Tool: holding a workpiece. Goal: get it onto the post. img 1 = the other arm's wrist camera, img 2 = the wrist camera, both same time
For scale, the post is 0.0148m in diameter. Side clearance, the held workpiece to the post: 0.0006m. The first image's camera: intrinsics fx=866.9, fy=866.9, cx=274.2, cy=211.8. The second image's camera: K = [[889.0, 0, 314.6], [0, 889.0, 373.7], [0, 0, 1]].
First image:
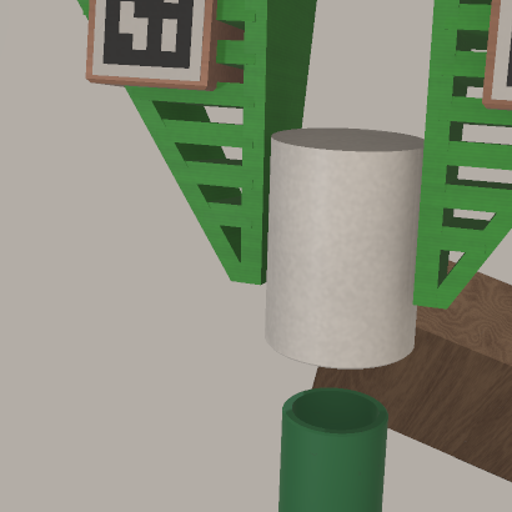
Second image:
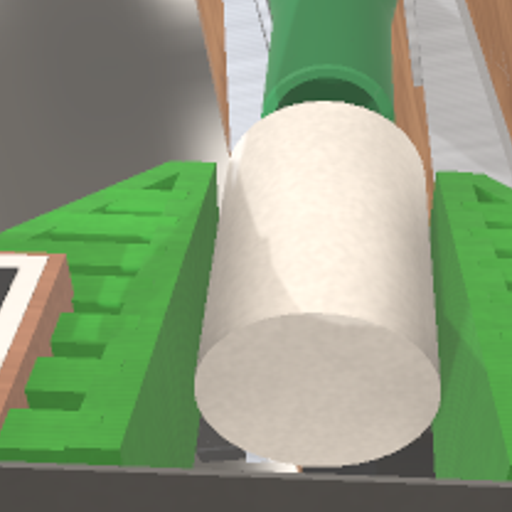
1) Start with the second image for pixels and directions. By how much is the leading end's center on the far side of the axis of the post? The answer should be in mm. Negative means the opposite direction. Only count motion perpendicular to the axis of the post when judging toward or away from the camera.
0
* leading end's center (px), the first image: [339, 339]
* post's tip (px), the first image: [335, 409]
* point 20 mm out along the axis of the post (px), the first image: [342, 272]
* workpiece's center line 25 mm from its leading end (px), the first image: [348, 159]
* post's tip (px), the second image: [327, 126]
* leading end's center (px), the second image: [325, 186]
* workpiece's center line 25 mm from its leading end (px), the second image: [318, 373]
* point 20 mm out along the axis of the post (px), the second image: [322, 250]
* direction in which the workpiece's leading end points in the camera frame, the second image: [0.03, -0.77, 0.64]
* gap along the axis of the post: 10 mm
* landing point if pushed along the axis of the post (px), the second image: [327, 126]
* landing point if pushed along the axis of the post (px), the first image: [335, 409]
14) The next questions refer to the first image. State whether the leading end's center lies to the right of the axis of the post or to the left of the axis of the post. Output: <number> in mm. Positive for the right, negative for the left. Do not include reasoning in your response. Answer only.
0
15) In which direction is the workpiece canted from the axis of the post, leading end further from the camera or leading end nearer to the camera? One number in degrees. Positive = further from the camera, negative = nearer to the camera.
0
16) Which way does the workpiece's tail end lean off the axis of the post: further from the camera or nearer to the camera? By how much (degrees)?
0°
